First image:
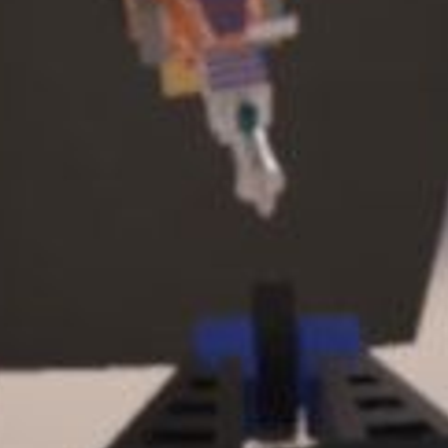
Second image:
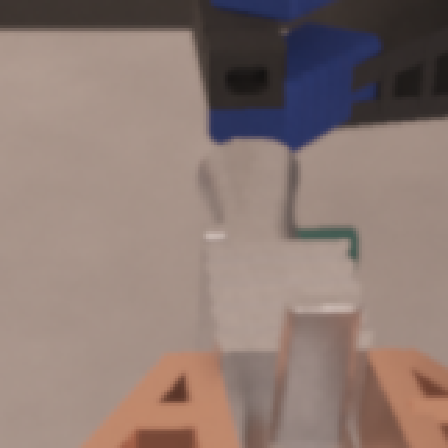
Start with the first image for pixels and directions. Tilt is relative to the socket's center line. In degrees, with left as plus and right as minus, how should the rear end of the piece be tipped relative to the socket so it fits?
-10°
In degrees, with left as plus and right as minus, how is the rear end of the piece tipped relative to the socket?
+10°
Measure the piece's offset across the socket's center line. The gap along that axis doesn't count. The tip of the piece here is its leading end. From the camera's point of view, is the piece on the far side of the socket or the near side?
The far side
